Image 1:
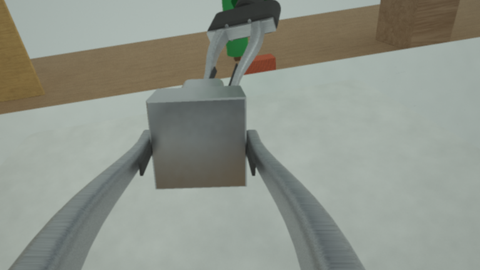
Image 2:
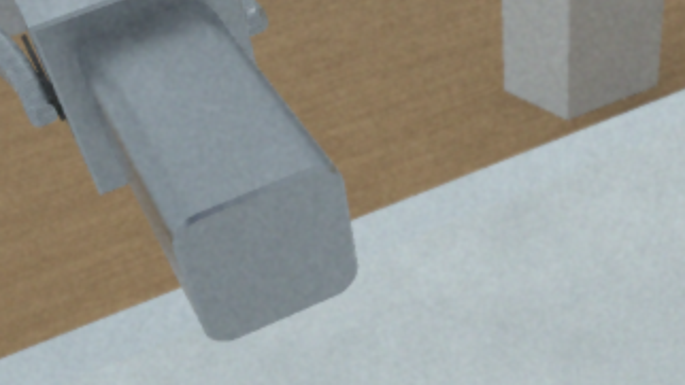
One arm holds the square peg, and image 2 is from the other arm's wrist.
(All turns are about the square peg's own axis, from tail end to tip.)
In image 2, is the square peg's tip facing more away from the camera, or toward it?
Toward

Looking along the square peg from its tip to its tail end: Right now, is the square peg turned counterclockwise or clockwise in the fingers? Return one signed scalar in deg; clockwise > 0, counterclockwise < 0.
2

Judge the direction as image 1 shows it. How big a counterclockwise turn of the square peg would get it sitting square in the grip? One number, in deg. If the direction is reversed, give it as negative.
-2

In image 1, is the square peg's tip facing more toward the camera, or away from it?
Away
